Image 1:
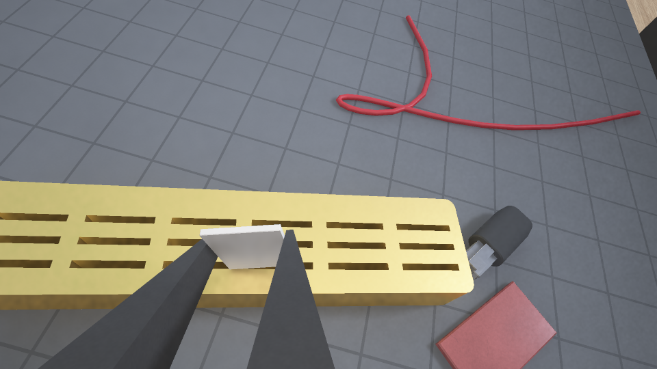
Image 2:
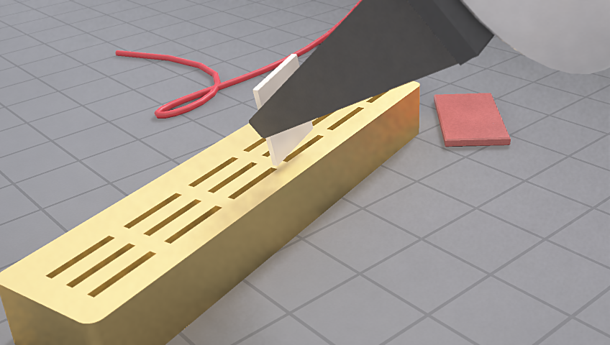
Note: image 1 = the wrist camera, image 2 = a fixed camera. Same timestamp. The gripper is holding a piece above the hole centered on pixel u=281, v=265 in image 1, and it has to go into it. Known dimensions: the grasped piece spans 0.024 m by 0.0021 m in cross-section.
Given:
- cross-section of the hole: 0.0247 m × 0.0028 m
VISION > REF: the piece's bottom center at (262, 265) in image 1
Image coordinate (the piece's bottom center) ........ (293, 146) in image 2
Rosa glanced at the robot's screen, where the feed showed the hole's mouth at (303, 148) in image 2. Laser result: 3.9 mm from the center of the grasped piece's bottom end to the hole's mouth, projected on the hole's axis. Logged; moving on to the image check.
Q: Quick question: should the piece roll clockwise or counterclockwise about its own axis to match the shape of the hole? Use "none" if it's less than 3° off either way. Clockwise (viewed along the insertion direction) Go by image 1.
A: none
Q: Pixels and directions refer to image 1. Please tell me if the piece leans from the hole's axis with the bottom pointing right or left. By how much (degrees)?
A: Right, 12°
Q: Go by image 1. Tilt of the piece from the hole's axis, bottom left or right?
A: Right
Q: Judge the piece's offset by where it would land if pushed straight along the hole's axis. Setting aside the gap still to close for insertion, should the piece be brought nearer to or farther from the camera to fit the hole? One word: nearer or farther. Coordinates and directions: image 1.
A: farther
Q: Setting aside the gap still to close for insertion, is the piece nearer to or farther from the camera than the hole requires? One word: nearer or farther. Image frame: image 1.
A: nearer
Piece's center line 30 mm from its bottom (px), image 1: (241, 232)
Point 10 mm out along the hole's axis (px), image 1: (282, 257)
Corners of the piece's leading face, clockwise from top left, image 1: (230, 264), (294, 260), (294, 265), (229, 269)
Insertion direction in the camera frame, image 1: [-0.16, 0.50, 0.85]
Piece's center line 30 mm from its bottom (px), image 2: (276, 76)
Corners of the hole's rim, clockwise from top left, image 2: (280, 160), (318, 134), (324, 136), (287, 162)
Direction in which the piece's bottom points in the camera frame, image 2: [0.19, 0.78, 0.60]
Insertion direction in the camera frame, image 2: [0.06, 0.88, 0.47]
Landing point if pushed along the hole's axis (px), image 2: (294, 156)
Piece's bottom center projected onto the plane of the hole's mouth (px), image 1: (262, 268)
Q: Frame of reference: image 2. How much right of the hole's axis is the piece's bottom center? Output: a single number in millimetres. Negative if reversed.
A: -3.5
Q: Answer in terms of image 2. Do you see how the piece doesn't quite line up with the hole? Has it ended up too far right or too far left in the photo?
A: It's ended up too far left.
